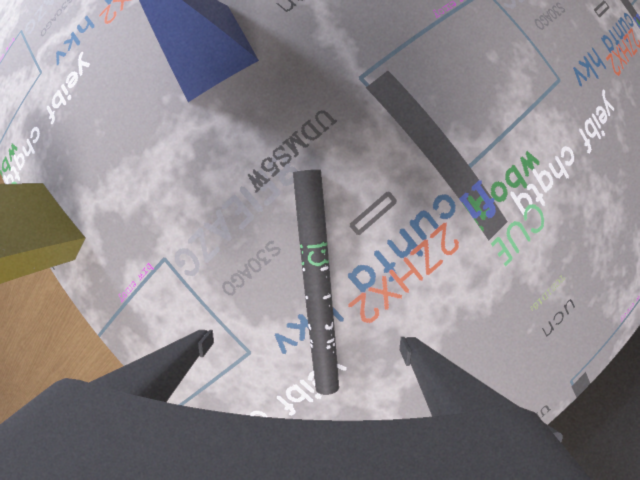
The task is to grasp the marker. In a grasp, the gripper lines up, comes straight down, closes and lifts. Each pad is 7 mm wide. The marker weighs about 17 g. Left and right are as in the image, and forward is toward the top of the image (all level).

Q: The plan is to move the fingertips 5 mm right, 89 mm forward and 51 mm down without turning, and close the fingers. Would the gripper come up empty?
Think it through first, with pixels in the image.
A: Open fingertips: [244, 159] and [395, 161]
Their height above the table: 3 mm
Way in: clear.
Between the pads: nothing. They close 3 mm to the side of it.
Answer: Yes.

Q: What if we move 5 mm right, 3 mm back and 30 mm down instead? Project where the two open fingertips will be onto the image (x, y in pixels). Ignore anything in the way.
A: [240, 320] and [398, 324]

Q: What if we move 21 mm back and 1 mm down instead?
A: [219, 370] and [395, 377]
